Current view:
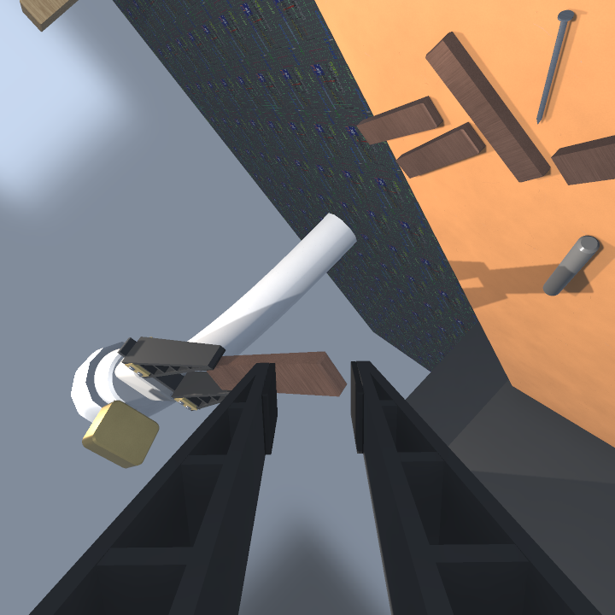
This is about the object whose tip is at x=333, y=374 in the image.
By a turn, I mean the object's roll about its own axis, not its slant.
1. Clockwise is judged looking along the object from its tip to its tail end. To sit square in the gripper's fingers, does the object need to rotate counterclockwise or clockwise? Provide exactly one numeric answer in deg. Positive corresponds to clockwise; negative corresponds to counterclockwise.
-11
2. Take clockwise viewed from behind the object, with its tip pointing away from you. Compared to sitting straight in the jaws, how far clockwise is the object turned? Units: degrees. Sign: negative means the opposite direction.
-11
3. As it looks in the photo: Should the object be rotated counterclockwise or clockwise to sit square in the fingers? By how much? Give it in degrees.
counterclockwise, 11°
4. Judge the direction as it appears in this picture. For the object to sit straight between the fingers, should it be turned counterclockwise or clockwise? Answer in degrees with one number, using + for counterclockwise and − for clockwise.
11
